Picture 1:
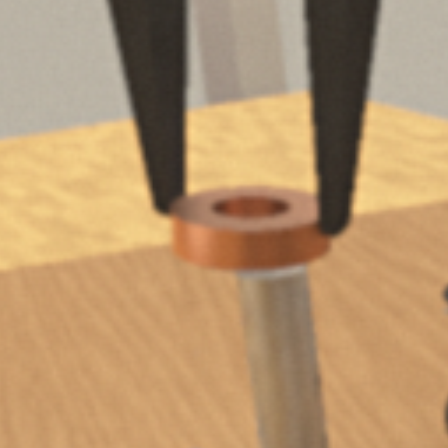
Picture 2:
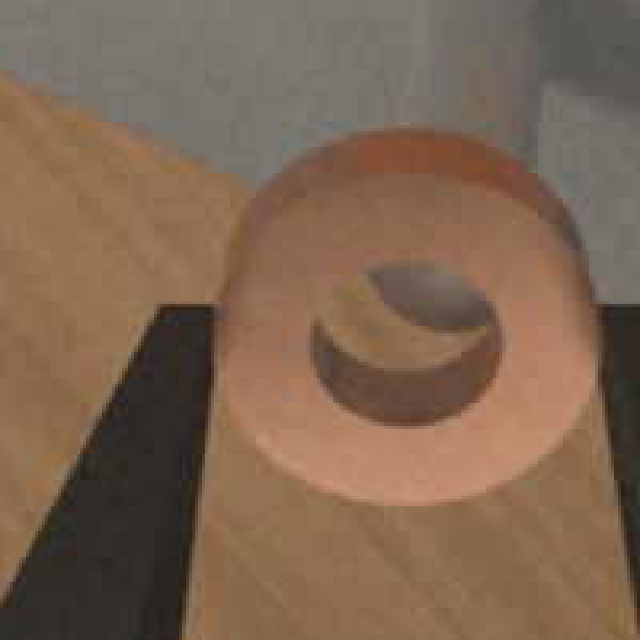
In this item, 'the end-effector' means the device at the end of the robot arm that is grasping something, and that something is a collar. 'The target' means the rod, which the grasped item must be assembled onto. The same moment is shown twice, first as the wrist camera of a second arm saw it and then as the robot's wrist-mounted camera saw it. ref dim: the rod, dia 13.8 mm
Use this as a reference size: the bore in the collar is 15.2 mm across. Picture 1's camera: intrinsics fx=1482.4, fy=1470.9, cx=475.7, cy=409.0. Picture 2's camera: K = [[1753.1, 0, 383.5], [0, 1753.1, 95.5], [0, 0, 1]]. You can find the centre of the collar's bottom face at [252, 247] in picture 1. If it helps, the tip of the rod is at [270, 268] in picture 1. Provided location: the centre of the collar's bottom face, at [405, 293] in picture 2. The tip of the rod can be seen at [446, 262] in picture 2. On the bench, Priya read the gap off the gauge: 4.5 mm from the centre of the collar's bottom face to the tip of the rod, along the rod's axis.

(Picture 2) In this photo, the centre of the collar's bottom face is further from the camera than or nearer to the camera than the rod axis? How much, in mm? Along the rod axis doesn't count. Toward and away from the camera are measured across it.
1 mm further

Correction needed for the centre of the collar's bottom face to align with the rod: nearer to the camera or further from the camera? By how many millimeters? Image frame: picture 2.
1 mm nearer

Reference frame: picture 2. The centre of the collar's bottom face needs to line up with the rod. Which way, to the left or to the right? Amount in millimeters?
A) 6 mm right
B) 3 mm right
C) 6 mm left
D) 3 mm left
B

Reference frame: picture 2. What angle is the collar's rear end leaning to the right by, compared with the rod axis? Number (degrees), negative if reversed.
6.5

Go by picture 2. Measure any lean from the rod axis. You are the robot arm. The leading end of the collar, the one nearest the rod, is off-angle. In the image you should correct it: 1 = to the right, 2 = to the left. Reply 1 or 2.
1

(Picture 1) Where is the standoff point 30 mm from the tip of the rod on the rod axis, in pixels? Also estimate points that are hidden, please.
[250, 114]

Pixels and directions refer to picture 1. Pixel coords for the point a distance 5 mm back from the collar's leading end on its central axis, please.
[251, 222]

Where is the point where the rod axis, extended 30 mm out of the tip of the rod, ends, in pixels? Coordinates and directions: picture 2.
[411, 475]

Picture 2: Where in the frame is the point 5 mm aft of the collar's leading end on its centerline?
[406, 326]

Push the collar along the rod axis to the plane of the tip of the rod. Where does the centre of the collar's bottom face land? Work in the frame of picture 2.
[411, 266]

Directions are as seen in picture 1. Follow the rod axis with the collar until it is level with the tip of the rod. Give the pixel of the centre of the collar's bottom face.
[255, 269]
